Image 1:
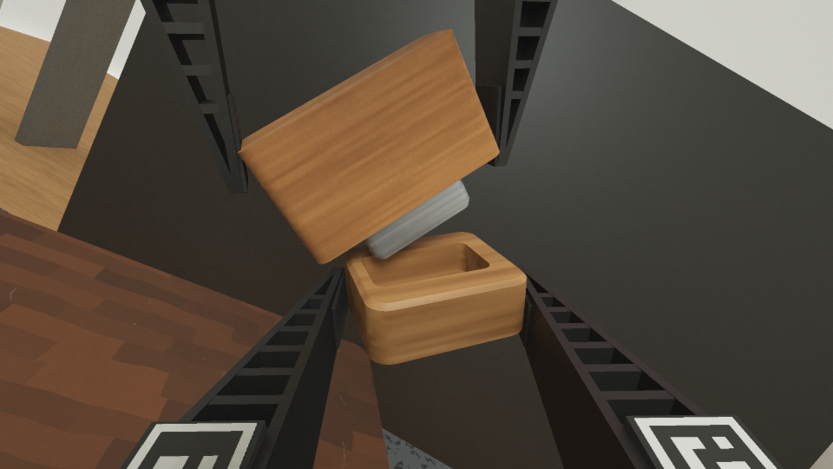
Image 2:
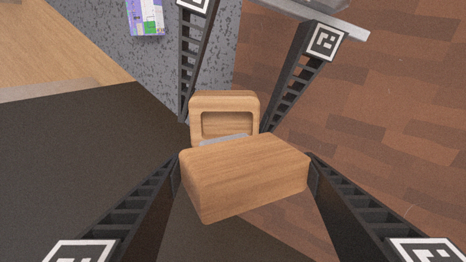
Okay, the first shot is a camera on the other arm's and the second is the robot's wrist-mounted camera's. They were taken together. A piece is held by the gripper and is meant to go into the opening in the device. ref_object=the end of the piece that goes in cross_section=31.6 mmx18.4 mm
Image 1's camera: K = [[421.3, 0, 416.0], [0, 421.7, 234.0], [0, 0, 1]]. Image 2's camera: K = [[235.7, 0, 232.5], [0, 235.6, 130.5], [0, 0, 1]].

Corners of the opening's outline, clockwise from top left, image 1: (359, 258), (462, 241), (493, 266), (376, 288)

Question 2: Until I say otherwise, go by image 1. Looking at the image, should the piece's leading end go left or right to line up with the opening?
Right
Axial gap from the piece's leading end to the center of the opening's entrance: 6.8 mm
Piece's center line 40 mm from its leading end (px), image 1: (347, 97)
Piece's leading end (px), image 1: (416, 222)

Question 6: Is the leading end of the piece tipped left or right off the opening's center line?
Right

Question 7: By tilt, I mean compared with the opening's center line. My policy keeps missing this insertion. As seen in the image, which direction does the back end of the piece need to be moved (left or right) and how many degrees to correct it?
Right, 24.5 degrees
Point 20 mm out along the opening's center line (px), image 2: (226, 139)

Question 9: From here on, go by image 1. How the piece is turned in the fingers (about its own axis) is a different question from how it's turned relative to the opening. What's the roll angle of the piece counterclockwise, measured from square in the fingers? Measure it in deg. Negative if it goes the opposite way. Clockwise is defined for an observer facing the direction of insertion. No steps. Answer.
-0.6
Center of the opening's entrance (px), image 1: (424, 262)
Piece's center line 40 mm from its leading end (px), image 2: (257, 185)
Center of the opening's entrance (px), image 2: (227, 125)
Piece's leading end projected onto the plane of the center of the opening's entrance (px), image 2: (223, 144)
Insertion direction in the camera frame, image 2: [0.00, -0.39, 0.92]
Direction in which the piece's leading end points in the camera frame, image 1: [0.43, 0.77, 0.46]
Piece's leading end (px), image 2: (223, 149)
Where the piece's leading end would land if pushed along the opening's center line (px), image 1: (416, 243)
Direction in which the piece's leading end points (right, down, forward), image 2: [-0.44, -0.35, 0.82]

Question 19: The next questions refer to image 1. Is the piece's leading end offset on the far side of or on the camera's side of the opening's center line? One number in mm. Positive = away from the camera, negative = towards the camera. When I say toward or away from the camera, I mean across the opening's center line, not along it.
12.9

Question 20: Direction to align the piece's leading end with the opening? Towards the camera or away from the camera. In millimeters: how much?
Towards, 12.9 mm

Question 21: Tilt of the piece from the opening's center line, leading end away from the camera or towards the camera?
Away

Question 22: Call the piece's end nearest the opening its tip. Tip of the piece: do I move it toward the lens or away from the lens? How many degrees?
Toward the lens, 9.4°

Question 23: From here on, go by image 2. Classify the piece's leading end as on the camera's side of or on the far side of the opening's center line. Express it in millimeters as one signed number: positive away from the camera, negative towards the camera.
13.0
